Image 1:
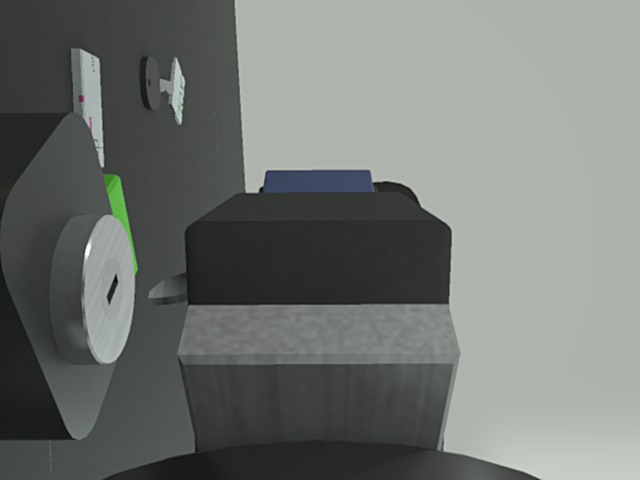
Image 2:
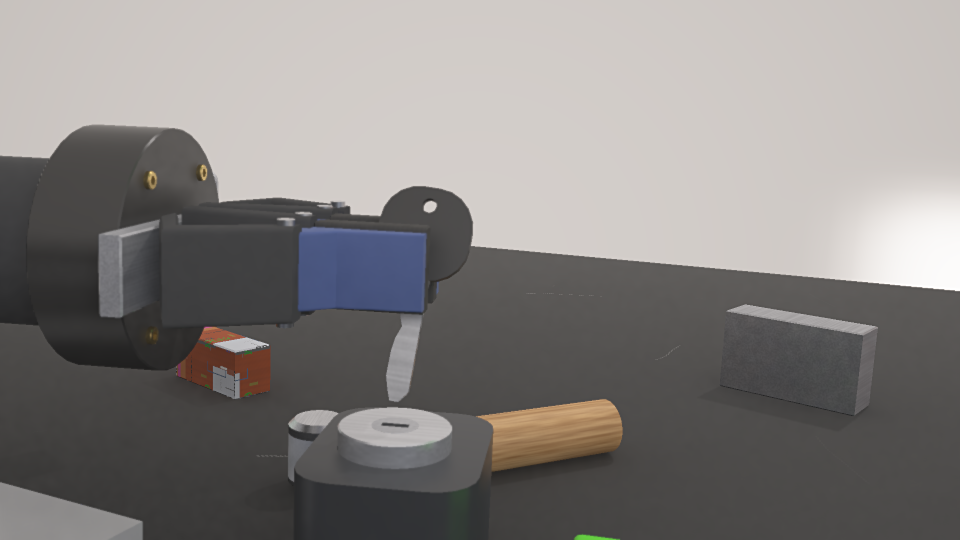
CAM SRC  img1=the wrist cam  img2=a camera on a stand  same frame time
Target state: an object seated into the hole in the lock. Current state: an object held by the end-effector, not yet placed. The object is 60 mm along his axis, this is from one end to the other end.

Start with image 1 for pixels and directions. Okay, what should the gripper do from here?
Tilt the object's tail end 17° down in the image and 9° away from the camera, pivoting on its tip. Shift the object 2.1 mm up in the image and 1.8 mm toward the camera. Then push it straight in.
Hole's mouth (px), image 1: (112, 289)
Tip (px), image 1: (151, 298)
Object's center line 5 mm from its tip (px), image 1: (172, 291)
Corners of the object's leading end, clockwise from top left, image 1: (149, 291), (154, 298), (153, 305), (148, 298)
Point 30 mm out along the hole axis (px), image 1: (254, 288)
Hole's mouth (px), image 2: (395, 425)
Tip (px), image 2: (393, 401)
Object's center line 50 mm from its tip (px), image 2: (426, 223)
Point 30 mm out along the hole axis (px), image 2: (398, 319)
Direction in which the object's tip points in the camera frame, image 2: [-0.17, 0.97, -0.15]
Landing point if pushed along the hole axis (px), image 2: (393, 428)
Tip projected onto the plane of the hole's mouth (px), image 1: (115, 298)
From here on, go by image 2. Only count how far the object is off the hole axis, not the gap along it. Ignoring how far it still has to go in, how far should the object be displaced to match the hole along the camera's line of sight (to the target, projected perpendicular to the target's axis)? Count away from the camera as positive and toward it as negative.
+2.7 mm
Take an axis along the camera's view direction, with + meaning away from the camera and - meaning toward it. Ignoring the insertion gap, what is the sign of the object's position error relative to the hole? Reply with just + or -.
-
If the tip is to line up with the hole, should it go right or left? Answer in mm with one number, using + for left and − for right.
-0.6
